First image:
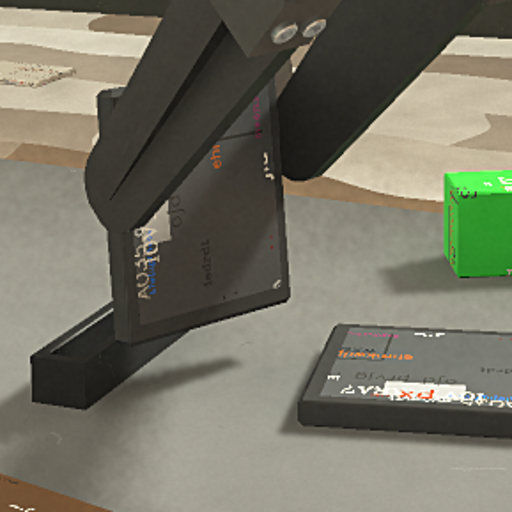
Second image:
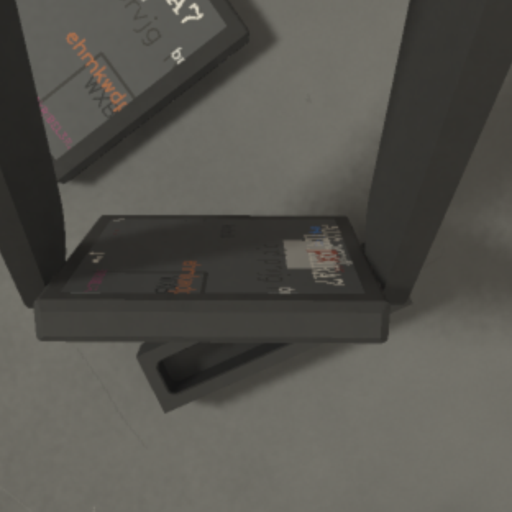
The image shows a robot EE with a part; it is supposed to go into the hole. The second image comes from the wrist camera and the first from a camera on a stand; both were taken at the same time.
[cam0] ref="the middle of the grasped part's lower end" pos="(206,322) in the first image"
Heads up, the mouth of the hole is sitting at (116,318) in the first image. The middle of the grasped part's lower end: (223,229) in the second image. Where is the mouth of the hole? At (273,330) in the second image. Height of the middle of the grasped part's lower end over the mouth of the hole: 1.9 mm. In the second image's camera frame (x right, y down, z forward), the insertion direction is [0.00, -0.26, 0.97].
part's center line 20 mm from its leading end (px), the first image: (200,244)
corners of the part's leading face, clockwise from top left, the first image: (120,344), (275,300), (286,302), (131,347)
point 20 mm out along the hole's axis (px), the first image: (113,243)
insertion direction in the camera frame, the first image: [0.02, 0.98, 0.20]
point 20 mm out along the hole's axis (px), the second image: (278,353)
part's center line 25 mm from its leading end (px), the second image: (219,259)
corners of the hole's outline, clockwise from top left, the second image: (155,363), (379,262), (393,296), (171,396)
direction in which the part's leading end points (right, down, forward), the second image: [0.03, -0.36, 0.93]
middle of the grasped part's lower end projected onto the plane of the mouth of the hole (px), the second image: (223,228)
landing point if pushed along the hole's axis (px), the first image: (206,329)

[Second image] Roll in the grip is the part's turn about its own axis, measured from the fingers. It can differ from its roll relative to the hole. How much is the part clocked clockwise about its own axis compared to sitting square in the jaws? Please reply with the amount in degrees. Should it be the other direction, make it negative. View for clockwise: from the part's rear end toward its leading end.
0

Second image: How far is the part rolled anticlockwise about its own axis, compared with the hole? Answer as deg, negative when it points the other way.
-25

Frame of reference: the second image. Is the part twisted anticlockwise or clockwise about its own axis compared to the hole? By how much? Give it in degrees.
25° clockwise

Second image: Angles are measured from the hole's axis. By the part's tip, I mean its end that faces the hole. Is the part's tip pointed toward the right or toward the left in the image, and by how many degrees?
Toward the right, 2°

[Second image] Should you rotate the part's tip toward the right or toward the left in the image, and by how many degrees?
Toward the left, 2°

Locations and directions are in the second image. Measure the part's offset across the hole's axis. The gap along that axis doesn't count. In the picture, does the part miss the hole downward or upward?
It misses upward in the picture.

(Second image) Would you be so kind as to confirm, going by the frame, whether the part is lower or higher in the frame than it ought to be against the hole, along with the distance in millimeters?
Higher, 22.7 mm

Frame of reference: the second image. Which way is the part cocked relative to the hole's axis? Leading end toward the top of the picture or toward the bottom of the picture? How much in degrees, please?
6° up

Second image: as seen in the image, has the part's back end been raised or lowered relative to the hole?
it's been lowered.

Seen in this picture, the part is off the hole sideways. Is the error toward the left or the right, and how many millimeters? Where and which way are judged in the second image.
Toward the left, 11.0 mm

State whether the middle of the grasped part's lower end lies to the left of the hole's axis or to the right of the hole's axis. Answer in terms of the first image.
right

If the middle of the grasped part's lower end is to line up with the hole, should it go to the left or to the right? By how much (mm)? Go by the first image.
22.7 mm left
